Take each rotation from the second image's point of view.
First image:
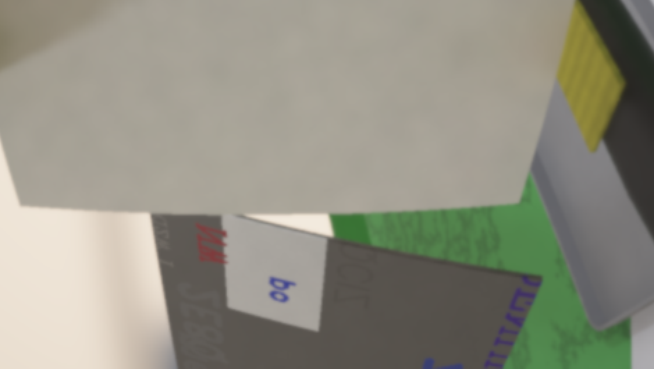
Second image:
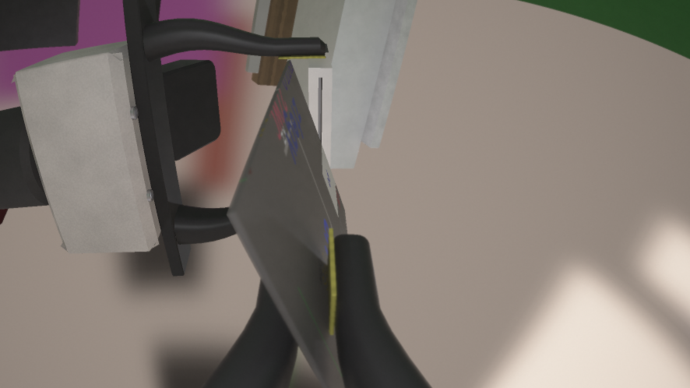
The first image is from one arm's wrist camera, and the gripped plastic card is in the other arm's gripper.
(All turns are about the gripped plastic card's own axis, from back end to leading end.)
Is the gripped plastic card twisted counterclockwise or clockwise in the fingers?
counterclockwise
